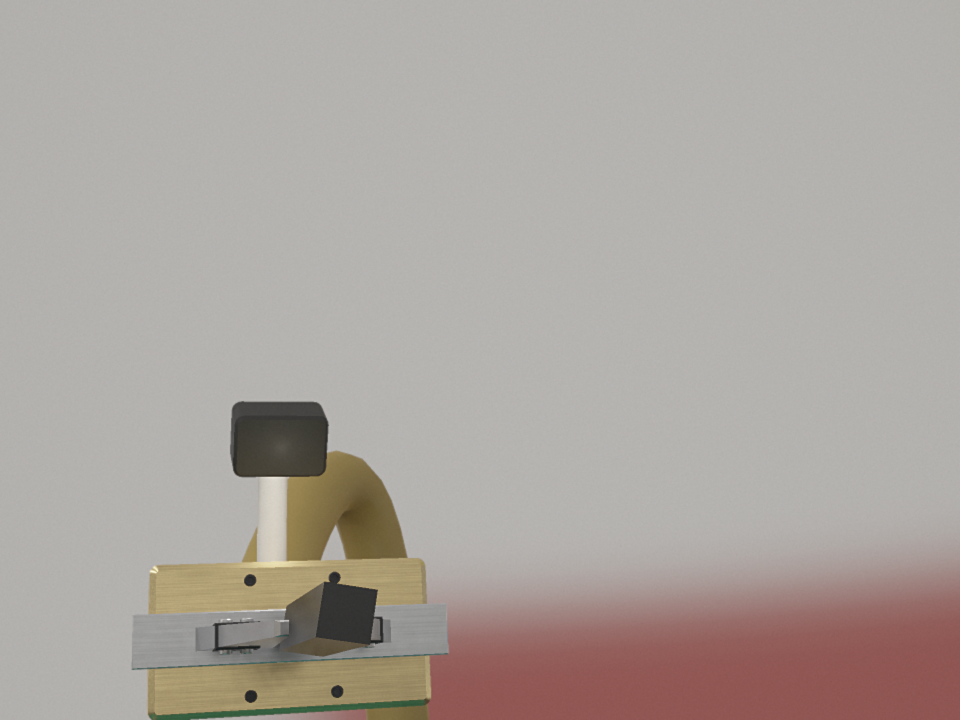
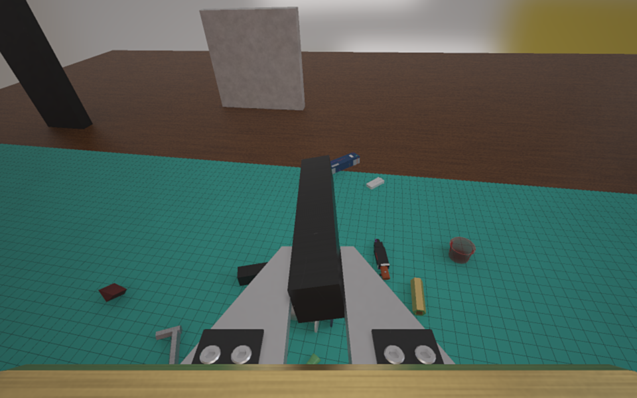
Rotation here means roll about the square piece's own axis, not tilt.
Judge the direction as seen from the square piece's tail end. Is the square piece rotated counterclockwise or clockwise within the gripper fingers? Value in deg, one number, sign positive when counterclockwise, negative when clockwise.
10
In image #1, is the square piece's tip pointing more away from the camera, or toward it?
toward
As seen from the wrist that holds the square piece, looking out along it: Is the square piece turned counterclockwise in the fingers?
yes
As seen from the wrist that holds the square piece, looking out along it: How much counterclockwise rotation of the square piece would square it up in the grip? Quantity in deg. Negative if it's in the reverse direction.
-10
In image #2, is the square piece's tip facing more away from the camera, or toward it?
away
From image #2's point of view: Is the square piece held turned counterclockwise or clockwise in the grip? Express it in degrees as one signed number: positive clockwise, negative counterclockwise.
-10
